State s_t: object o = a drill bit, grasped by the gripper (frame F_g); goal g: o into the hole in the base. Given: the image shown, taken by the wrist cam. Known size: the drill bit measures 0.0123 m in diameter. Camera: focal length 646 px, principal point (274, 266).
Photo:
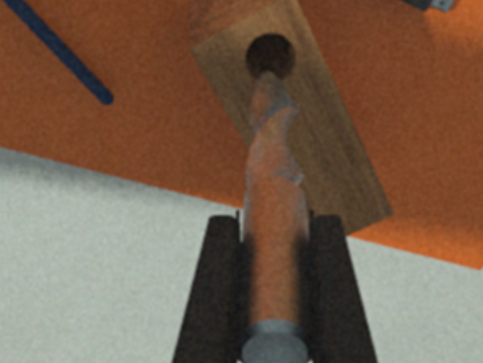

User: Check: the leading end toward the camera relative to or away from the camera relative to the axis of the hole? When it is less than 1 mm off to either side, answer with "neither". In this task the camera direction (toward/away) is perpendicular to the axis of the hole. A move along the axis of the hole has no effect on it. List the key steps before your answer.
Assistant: Leading end at (274, 90), hole at (270, 59)
Gap along the axis ≈ 2.0 mm
Pushed straight in, it lands at (273, 87)
Its miss has a component of 27.8 px away from the camera
Scale that way ≈ 3.77 px/mm
Offset = 27.8 / 3.77 = 7.4 mm
Final answer: Away
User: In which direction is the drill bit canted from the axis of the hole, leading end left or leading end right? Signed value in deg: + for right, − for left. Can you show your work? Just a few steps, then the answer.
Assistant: Leading end at (274, 90)
50 mm back along its center line: (274, 198)
If it were straight, that would be at (302, 186)
The difference has a component of 30.2 px left
At about 5.05 px/mm, that's 30.2 / 5.05 = 6.0 mm
Its rear end leans asin(6.0 / 50) = 7° that way, so its leading end points right
Final answer: 7
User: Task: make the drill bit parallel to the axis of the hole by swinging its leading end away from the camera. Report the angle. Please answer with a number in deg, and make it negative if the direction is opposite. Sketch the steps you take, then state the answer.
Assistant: Leading end at (274, 90)
50 mm back along its center line: (274, 198)
If it were straight, that would be at (302, 186)
The difference has a component of 4.3 px away from the camera
At about 4.35 px/mm, that's 4.3 / 4.35 = 1.0 mm
Its rear end leans asin(1.0 / 50) = 1° that way, so its leading end points toward the camera
Final answer: 1
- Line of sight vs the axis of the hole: 20 degrees
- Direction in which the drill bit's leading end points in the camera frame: [0.00, -0.64, 0.77]
